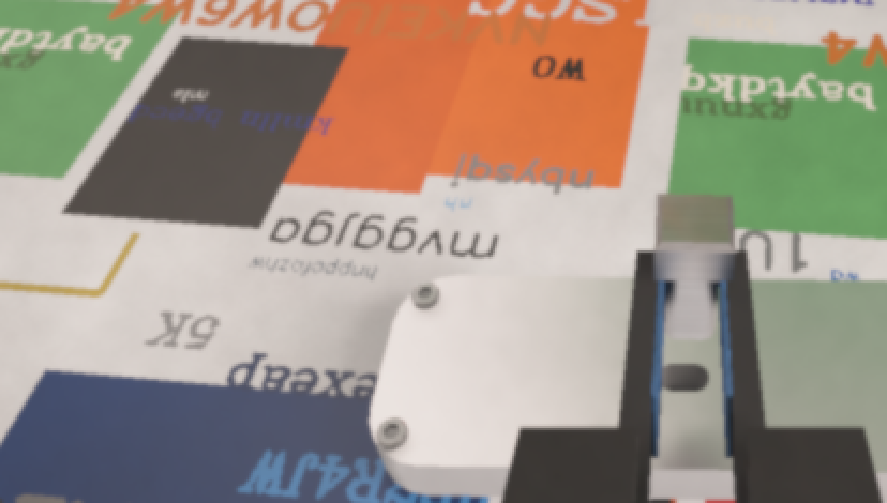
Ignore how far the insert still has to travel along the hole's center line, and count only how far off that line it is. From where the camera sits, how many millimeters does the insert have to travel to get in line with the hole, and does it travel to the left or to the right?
1.1 mm, to the left
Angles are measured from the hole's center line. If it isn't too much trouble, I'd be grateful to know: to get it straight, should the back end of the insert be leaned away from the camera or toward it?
Toward
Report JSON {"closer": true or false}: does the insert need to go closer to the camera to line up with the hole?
{"closer": false}
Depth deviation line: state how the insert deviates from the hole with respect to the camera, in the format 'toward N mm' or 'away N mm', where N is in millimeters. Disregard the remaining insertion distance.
toward 3.5 mm
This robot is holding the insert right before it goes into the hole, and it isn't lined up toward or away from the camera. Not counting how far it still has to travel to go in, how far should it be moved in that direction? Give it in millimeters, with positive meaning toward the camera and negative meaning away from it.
-3.5 mm
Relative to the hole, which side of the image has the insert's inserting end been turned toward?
Left
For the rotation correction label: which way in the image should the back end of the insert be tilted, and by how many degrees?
Left, 2°
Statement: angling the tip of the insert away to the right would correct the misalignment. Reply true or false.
true
